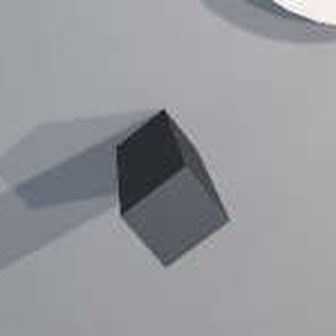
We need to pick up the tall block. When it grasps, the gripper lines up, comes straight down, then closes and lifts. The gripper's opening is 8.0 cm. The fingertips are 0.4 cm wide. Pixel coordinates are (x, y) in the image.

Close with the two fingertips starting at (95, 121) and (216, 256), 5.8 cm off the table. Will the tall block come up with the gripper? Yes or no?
Yes
